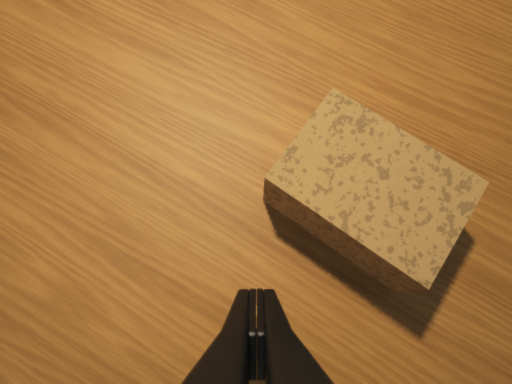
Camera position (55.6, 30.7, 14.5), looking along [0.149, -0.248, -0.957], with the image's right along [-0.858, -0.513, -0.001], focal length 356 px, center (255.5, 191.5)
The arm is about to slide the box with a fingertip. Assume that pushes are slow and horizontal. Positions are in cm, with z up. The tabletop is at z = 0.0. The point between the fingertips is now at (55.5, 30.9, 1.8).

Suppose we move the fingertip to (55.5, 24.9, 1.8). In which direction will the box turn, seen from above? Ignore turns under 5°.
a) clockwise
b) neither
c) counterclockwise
a

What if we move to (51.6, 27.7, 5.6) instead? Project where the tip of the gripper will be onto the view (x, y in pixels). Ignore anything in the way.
(464, 278)

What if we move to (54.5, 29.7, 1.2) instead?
(297, 290)
